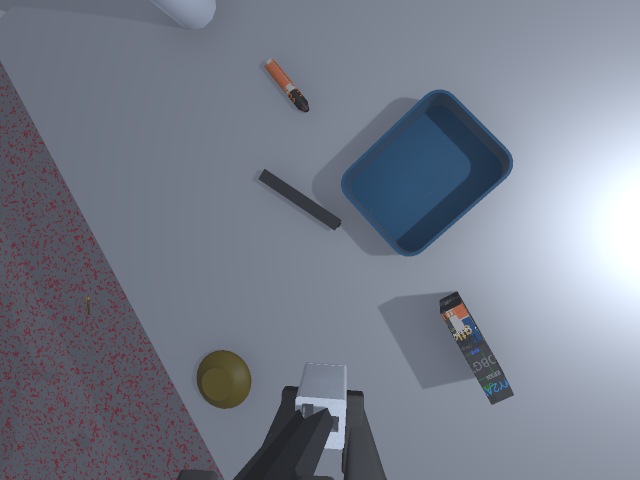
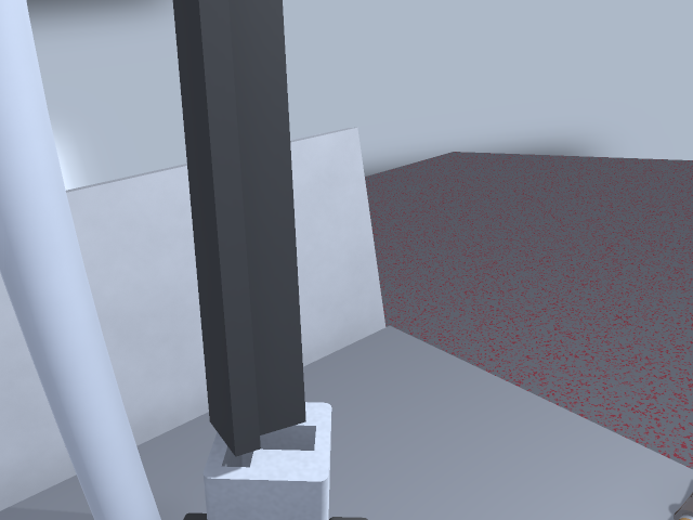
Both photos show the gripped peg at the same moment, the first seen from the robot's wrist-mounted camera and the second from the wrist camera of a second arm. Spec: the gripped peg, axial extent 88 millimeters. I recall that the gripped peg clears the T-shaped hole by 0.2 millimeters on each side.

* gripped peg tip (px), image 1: [314, 422]
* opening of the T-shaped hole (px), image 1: [319, 423]
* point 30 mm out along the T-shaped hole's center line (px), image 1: [313, 476]
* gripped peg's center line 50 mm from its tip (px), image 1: [283, 476]
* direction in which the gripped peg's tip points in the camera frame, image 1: [0.11, 0.16, 0.98]
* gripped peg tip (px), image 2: [261, 426]
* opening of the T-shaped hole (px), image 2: [273, 436]
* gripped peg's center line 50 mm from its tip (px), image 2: [235, 48]
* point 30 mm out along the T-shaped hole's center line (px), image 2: [268, 231]
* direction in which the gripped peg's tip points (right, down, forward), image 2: [0.04, 0.99, 0.16]
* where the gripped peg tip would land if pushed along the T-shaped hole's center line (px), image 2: [262, 433]
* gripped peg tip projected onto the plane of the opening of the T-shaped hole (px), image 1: [314, 421]
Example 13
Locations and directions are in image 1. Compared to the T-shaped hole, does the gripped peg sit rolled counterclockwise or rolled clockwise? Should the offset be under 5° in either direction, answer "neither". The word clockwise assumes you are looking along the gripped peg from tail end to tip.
counterclockwise
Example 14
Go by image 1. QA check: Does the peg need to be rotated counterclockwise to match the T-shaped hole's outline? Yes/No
No
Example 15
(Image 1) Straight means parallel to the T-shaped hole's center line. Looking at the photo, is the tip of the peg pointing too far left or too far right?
It's pointing too far right.
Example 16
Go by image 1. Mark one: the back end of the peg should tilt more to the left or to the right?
right
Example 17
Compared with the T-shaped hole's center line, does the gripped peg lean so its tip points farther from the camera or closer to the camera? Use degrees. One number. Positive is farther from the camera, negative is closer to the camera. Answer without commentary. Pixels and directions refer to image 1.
12
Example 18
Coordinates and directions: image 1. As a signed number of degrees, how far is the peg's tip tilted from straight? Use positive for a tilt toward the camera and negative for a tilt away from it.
-12°
